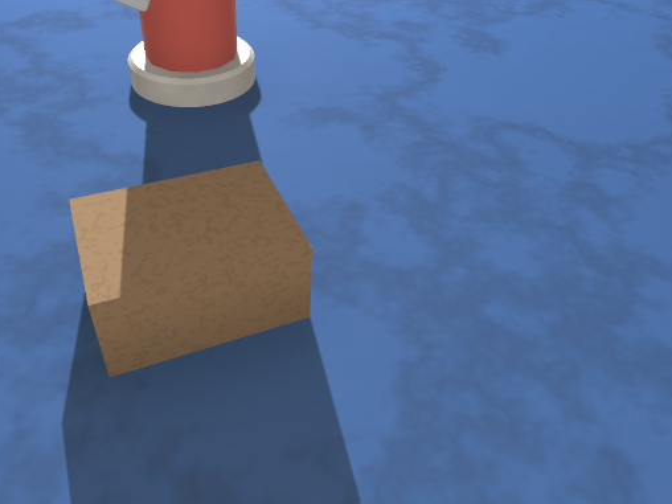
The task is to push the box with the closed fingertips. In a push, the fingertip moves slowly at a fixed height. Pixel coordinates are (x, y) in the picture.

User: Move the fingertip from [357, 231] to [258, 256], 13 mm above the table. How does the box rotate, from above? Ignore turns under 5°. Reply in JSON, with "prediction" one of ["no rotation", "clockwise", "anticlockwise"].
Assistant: {"prediction": "no rotation"}

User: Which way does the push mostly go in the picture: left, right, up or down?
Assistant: left
